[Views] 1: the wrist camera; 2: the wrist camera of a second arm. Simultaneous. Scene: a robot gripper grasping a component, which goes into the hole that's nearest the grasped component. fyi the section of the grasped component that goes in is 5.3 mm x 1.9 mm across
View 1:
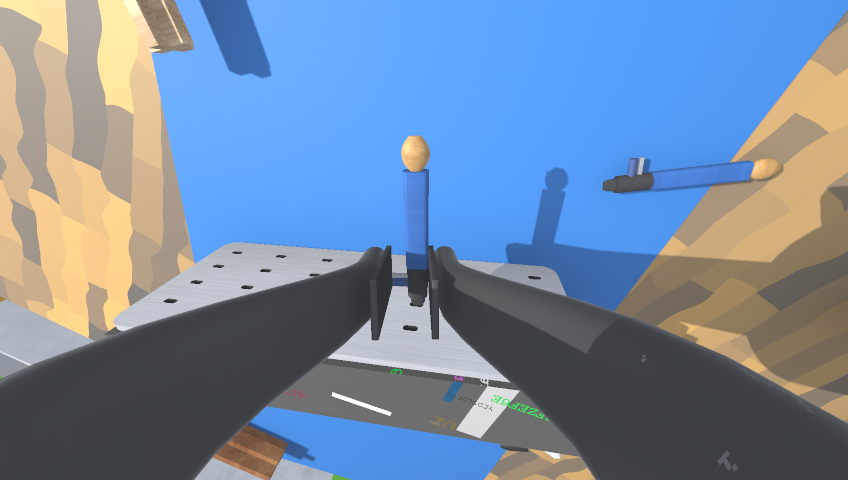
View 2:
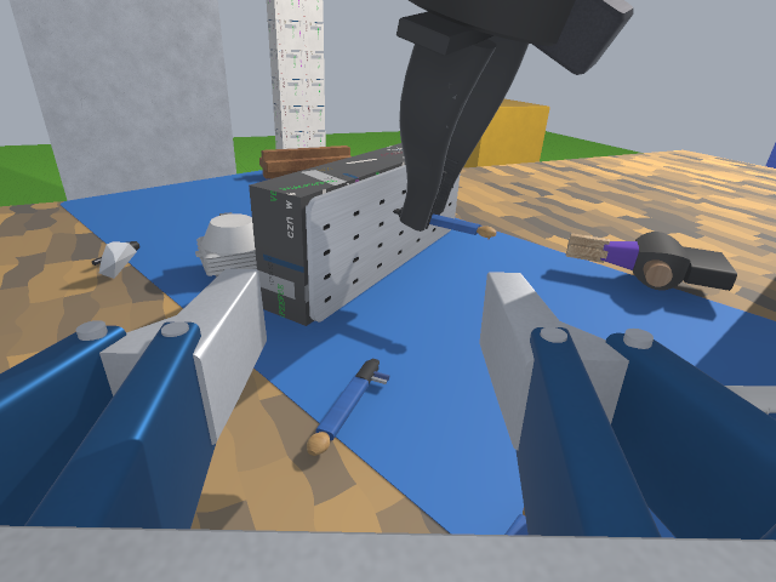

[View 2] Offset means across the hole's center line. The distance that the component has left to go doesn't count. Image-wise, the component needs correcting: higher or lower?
Higher

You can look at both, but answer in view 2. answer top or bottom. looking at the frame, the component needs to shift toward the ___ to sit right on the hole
top

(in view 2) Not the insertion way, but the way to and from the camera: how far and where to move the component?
1.7 mm farther from the camera
